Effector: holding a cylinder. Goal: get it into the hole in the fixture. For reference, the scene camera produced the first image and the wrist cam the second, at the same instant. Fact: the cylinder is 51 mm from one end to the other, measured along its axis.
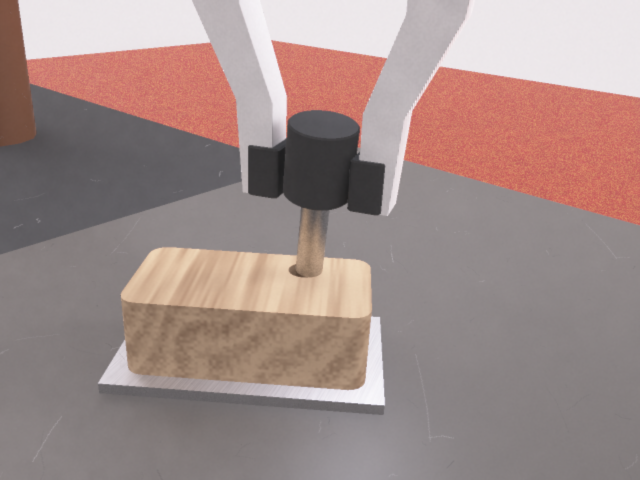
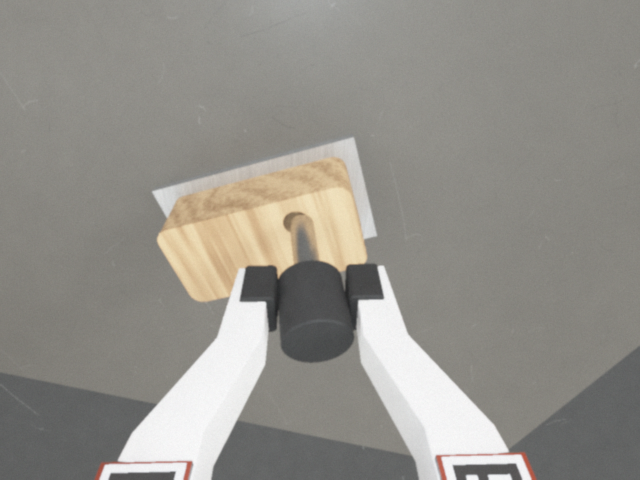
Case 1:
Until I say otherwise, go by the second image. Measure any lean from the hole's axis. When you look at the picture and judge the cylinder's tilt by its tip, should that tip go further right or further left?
The tip should go further right.
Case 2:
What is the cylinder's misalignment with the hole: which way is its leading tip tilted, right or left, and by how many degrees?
Left, 6 degrees
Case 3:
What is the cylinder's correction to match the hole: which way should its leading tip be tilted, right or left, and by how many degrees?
Right, 6 degrees
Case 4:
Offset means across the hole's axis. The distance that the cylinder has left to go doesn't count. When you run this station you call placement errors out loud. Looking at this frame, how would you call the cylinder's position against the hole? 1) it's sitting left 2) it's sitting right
2
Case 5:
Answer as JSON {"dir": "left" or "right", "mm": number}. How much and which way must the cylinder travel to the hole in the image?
{"dir": "left", "mm": 1.9}
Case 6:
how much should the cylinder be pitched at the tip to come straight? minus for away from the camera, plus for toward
-7°
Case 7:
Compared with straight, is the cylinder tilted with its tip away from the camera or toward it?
It's tilted with its tip toward the camera.
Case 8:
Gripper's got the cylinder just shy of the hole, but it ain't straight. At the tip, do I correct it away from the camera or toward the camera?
Away
